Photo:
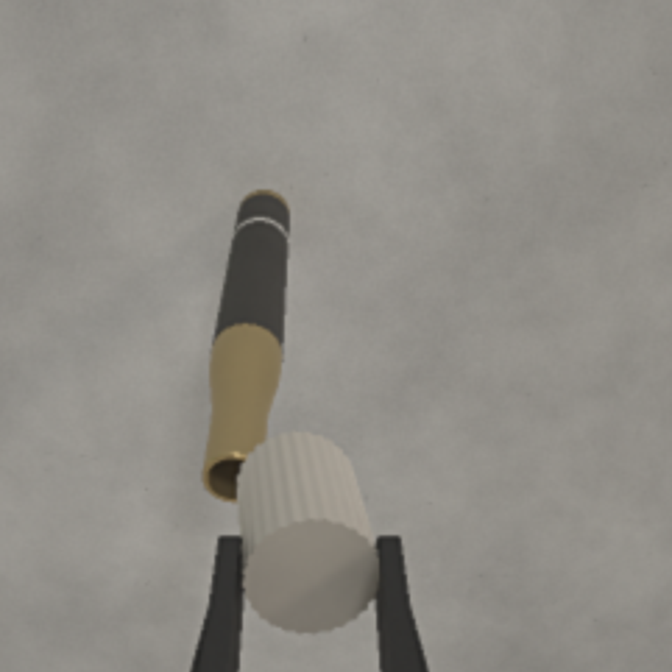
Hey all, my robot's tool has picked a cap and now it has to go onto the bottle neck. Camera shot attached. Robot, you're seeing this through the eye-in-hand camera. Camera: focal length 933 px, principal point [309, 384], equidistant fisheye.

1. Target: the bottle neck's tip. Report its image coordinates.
[232, 479]
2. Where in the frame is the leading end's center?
[295, 484]
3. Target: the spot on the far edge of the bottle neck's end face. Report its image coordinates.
[231, 503]
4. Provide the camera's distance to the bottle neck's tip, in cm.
15.1 cm
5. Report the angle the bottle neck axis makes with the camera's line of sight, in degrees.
37
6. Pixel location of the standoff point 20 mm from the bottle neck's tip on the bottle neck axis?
[223, 562]
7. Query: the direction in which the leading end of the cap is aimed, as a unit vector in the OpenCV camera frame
[-0.10, -0.38, 0.92]
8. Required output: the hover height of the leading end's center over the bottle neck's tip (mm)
13
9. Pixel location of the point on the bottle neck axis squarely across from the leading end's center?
[227, 530]
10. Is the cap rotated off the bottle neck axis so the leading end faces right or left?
left
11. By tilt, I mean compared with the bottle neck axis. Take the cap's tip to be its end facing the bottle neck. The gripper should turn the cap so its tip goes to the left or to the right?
So the tip goes to the right.
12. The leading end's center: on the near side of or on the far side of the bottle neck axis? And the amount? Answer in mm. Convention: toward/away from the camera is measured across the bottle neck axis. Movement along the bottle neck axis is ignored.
10 mm to the near side
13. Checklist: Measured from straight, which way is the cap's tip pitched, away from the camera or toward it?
The tip is pitched 10° away from the camera.
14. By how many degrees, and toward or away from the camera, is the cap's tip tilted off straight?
10 degrees, away from the camera.
